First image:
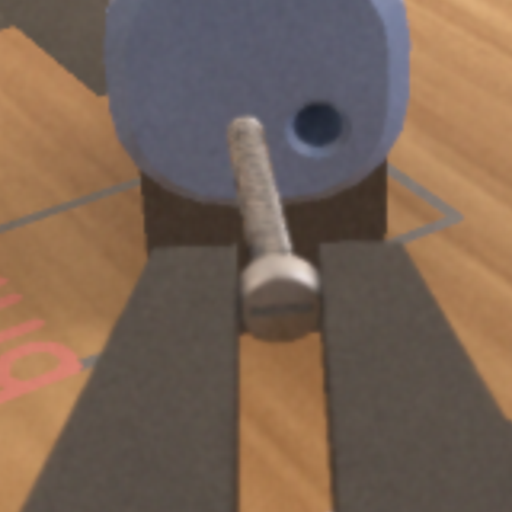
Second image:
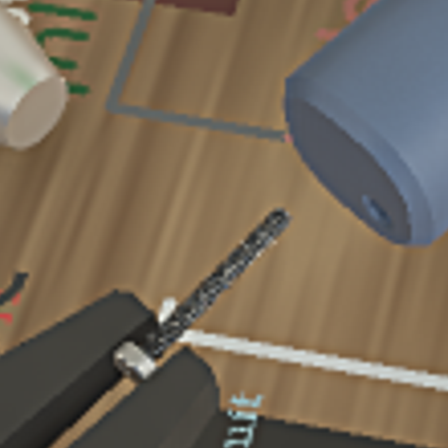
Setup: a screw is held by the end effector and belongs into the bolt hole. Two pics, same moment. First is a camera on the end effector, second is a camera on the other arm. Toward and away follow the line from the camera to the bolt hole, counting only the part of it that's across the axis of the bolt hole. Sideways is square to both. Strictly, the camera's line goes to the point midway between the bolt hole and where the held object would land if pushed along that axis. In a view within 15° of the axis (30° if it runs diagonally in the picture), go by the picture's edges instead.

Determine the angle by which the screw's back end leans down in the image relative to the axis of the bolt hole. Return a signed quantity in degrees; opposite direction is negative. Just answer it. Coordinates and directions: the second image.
+3

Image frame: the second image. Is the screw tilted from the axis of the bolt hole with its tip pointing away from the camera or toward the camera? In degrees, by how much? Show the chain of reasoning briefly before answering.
If it were straight, the screw would be seen about 76° from end-on
It's seen about 70° from end-on
Its back end leans 76 - 70 = 6° toward the camera, so its tip points away from the camera
=> away, 6 deg

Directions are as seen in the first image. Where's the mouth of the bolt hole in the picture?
(318, 129)

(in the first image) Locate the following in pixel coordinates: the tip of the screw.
(244, 132)

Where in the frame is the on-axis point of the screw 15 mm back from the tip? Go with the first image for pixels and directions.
(263, 222)

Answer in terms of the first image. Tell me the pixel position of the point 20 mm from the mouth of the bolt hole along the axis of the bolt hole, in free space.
(328, 258)

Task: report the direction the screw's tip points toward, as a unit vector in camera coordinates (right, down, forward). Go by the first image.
[-0.08, -0.46, 0.88]

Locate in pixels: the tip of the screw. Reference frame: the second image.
(284, 214)

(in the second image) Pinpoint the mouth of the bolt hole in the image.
(377, 213)

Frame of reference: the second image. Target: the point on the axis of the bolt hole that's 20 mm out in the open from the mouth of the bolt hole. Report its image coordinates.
(262, 320)

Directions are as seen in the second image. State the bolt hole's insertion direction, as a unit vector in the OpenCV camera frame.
[0.68, -0.61, 0.41]

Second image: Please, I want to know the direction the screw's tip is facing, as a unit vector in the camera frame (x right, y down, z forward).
[0.60, -0.63, 0.49]

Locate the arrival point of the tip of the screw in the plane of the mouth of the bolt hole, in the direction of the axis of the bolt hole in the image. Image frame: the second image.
(340, 163)

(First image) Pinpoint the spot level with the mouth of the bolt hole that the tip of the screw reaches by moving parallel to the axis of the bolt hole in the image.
(244, 76)
